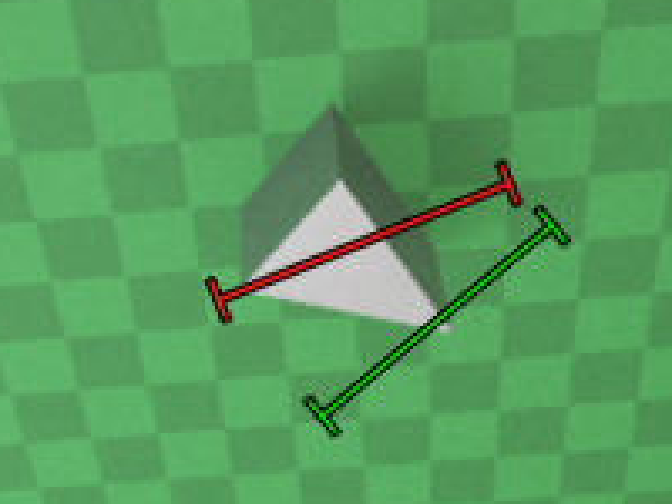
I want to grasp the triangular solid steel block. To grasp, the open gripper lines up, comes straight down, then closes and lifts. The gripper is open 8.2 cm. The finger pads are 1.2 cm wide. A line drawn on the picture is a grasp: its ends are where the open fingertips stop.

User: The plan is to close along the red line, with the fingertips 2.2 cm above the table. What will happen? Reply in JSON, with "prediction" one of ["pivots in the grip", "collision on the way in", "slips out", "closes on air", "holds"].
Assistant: {"prediction": "holds"}
